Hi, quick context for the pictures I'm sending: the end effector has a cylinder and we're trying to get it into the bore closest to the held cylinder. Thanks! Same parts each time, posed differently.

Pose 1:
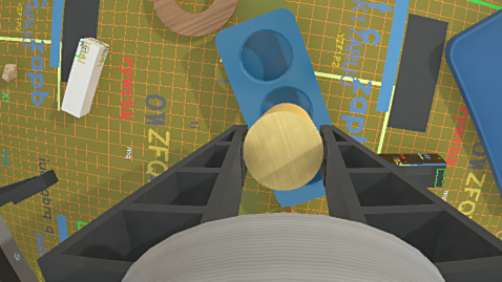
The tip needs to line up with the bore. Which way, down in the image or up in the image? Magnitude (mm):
0.1 mm down
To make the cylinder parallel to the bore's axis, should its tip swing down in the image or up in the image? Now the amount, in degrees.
10 degrees up
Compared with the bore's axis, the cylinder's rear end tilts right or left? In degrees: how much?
1 degree left
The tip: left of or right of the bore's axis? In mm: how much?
0.0 mm
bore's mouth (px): (286, 112)
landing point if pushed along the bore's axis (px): (286, 112)
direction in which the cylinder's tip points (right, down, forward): [0.01, -0.10, 0.99]
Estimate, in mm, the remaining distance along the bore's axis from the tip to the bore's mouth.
Unclear from nearly end-on: about 31 to 58 mm. A side view would help.

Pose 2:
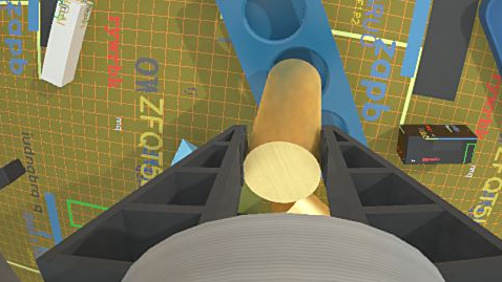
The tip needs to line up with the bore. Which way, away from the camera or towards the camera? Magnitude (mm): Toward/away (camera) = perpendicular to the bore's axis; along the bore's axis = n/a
1.1 mm towards
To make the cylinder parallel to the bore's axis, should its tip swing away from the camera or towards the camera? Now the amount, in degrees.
9 degrees away
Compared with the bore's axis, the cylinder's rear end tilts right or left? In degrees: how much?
4 degrees left
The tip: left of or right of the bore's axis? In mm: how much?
2.7 mm left
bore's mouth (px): (298, 77)
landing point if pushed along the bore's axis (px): (293, 79)
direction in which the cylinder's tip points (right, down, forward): [0.07, -0.53, 0.84]
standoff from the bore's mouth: 9.0 mm

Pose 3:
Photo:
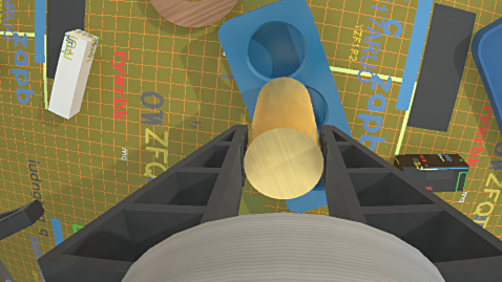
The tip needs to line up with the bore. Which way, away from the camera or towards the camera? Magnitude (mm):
11.0 mm away
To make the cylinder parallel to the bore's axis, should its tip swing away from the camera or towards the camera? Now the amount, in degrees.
0 degrees
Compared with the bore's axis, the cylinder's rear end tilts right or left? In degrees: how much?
0 degrees
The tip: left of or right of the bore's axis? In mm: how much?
8.2 mm left
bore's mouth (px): (298, 113)
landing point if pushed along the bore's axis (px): (284, 97)
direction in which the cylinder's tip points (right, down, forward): [-0.01, -0.36, 0.93]
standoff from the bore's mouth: 11.9 mm
